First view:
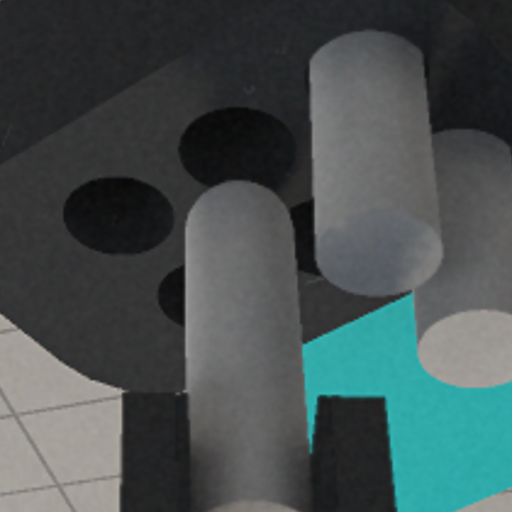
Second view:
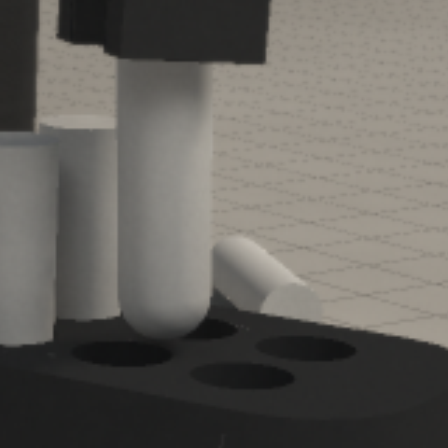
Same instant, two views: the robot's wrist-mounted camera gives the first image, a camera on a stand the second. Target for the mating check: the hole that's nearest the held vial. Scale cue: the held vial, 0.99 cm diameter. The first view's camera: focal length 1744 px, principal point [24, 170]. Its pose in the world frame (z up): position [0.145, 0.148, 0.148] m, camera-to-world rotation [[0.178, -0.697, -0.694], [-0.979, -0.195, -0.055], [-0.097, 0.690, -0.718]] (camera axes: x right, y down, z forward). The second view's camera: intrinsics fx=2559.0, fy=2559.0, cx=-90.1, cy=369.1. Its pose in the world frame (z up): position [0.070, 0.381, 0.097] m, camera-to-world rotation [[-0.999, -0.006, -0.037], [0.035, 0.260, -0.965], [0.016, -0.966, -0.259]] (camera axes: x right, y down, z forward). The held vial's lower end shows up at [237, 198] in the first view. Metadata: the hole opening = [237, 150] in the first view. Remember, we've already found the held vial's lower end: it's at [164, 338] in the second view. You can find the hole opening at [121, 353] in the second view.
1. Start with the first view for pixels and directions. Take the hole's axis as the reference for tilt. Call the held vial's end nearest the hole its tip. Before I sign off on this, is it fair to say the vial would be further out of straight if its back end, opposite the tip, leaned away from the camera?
No

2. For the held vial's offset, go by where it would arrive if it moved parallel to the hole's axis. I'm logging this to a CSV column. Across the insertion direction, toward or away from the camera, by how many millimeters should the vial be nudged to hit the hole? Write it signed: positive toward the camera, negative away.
4.8

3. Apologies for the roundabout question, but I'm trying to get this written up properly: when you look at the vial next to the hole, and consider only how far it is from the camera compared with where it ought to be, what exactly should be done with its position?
Move it closer to the camera

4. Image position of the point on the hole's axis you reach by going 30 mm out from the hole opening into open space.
[233, 407]

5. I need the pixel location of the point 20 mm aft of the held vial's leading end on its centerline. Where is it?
[244, 358]

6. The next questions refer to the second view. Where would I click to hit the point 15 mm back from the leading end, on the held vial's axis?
[164, 198]

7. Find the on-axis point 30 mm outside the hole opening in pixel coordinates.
[132, 70]

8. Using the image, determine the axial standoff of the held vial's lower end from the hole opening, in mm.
1.4 mm

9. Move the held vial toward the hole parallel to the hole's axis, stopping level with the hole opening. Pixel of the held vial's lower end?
[163, 350]

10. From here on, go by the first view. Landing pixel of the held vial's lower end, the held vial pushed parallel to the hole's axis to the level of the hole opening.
[237, 188]

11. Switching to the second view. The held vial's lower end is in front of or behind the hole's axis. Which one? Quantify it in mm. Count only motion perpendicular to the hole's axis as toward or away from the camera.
behind, 1.9 mm

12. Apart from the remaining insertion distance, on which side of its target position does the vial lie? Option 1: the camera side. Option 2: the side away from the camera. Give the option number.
2
